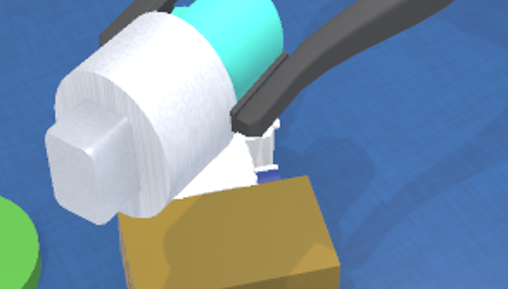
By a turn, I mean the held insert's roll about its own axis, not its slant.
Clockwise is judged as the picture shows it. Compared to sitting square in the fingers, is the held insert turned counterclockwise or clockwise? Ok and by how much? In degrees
Counterclockwise, 6°
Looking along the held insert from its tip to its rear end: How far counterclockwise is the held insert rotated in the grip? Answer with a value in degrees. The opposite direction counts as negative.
6
